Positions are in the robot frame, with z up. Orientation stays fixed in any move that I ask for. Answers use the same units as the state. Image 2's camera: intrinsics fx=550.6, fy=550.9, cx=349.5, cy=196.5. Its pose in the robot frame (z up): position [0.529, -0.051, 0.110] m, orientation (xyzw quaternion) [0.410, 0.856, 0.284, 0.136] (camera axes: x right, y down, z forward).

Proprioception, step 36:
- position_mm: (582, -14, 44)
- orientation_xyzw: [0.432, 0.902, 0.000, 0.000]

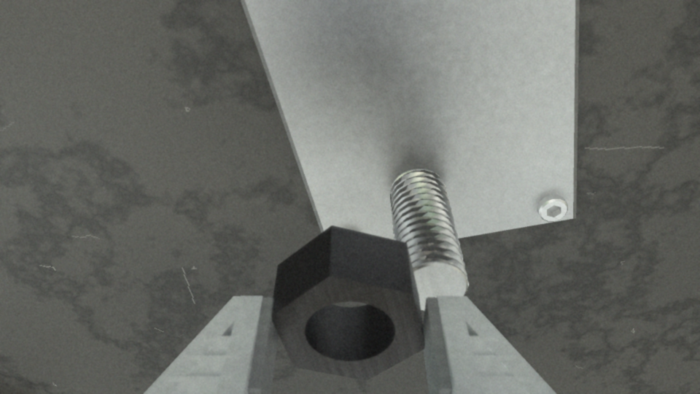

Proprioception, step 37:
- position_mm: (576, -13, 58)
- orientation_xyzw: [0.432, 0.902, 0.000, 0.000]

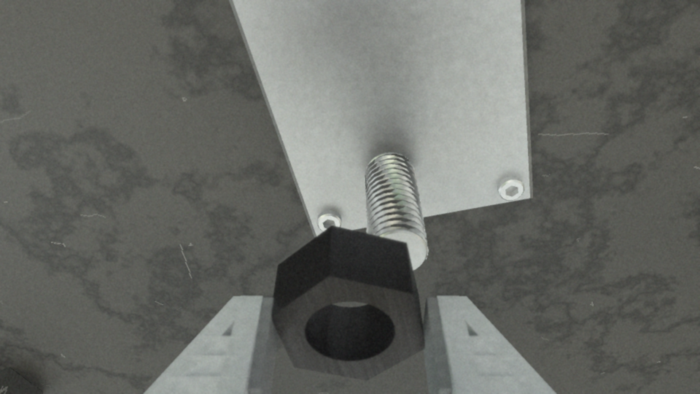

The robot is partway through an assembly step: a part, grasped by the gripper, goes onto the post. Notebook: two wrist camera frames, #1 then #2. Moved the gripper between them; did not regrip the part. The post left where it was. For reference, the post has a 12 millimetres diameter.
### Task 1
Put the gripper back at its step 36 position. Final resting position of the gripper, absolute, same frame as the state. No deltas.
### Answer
(582, -14, 44)
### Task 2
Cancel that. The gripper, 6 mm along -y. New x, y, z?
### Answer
(576, -19, 58)
